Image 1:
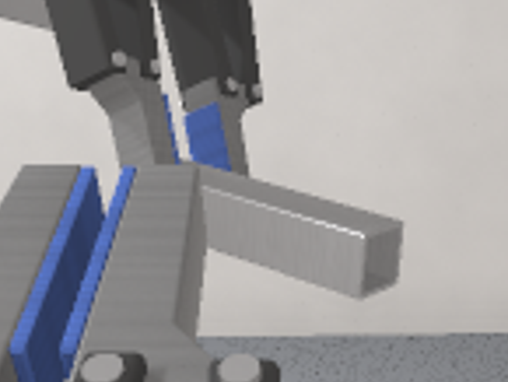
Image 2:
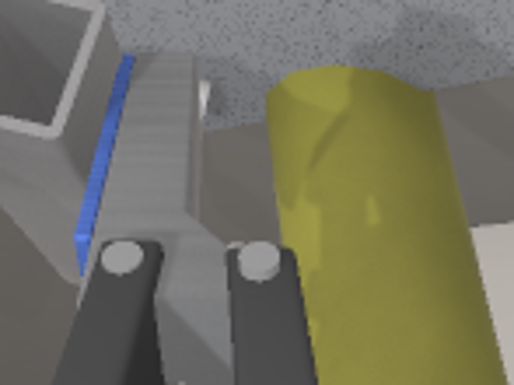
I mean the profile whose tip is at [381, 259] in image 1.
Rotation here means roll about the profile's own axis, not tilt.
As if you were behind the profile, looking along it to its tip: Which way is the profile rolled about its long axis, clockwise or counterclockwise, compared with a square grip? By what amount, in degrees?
14° clockwise
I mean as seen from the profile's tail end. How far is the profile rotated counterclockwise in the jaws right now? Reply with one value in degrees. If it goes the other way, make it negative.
-14
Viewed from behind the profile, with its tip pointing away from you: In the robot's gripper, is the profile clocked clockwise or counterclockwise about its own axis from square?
clockwise
